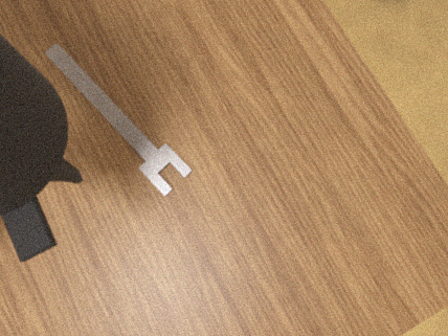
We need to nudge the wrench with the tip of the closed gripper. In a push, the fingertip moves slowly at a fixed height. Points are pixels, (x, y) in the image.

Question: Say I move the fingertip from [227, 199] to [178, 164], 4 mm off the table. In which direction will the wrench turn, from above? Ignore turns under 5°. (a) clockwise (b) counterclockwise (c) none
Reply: c
